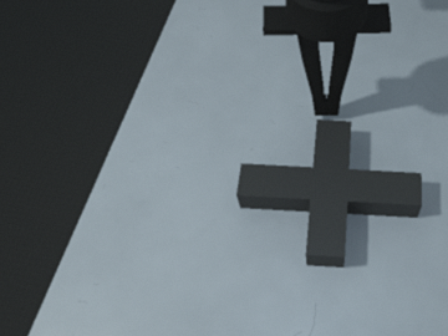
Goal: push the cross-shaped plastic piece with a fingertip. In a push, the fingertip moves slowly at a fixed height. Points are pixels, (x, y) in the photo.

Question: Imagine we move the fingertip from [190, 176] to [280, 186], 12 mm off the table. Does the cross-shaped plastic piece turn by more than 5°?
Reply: No
